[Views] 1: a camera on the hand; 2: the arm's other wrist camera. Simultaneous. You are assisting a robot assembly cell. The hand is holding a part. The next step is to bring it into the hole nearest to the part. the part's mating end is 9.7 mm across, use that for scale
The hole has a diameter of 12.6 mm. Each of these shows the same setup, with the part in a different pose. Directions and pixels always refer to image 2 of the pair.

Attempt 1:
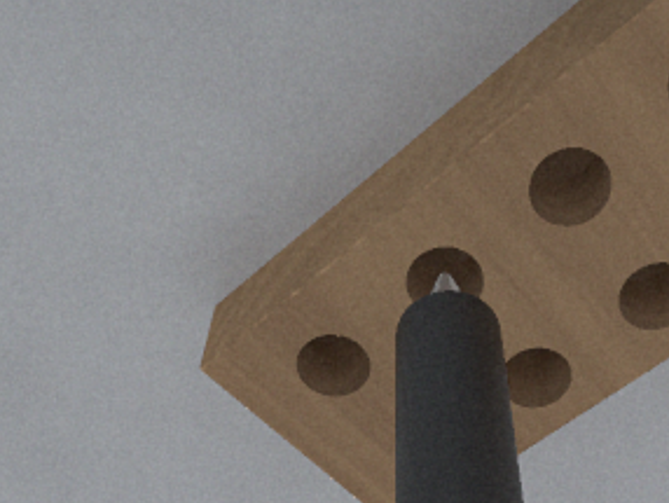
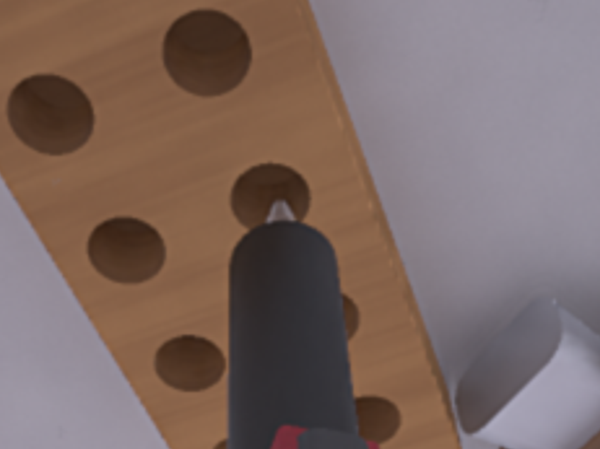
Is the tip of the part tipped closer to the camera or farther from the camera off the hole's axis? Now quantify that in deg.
0 degrees
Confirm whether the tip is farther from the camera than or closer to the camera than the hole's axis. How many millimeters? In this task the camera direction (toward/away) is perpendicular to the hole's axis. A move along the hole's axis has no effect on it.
Farther, 1 mm
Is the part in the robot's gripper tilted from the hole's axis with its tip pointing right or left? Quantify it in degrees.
0 degrees
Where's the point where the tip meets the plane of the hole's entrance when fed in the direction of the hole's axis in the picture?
[279, 202]

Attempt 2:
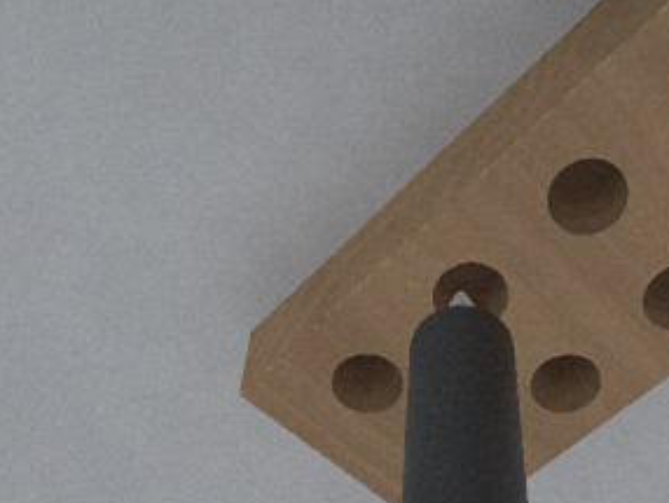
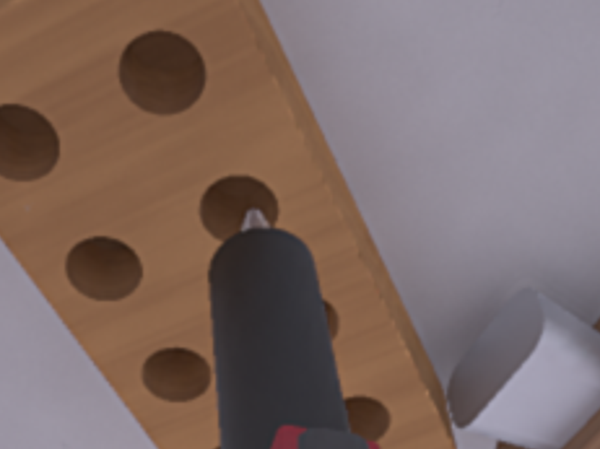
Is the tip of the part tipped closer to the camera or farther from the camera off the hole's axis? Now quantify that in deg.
Farther, 1 degree
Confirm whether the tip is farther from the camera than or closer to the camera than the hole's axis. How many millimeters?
Closer, 1 mm
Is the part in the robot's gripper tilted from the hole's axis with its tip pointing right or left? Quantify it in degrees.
Left, 3 degrees
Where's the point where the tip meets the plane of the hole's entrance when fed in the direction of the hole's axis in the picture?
[253, 204]
